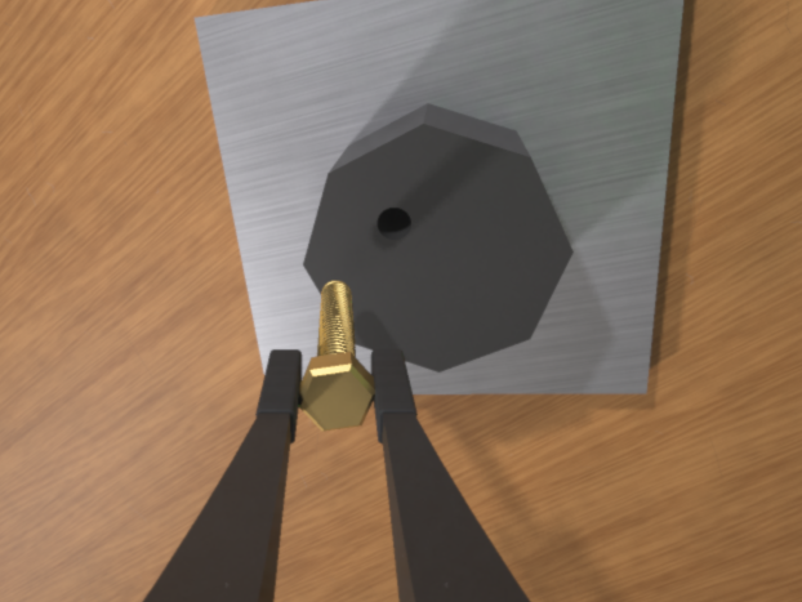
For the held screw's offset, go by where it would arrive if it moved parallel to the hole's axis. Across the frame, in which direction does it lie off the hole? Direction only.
left

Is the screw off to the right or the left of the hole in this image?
The left

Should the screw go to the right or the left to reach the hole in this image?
The right

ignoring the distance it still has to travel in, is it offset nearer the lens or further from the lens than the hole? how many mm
further from the lens, 28.9 mm

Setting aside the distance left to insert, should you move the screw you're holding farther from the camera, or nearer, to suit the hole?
Nearer

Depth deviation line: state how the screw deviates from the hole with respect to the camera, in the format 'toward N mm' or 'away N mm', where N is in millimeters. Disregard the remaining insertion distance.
away 28.9 mm

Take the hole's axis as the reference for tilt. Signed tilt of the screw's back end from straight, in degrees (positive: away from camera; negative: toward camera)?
-8°

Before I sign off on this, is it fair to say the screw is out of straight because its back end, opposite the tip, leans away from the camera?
No

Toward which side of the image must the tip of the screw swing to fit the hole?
Right

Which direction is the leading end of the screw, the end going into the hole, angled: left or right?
left
